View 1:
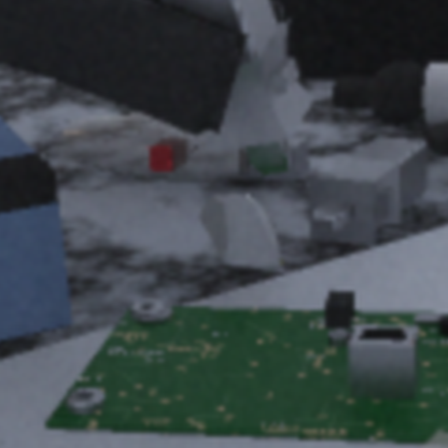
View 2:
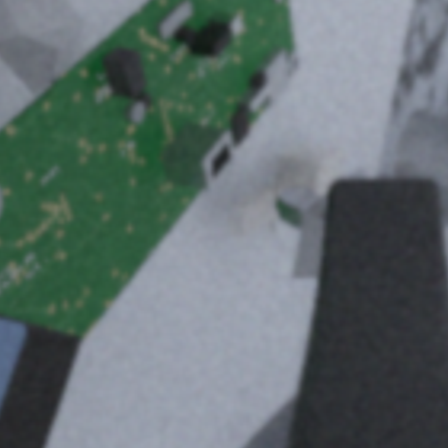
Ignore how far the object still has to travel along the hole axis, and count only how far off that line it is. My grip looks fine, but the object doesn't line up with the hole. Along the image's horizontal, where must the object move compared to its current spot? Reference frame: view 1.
To the right of it.
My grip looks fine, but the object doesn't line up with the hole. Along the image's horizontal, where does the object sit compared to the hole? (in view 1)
To the left of it.
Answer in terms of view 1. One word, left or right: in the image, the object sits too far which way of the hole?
left
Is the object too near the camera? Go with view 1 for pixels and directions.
No
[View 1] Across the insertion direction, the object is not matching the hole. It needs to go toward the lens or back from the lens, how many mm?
Toward the lens, 16.1 mm.
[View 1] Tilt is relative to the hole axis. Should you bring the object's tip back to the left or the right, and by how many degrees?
The left, 15°
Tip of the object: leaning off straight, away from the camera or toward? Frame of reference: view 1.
Away
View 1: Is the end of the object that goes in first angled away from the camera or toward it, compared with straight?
away
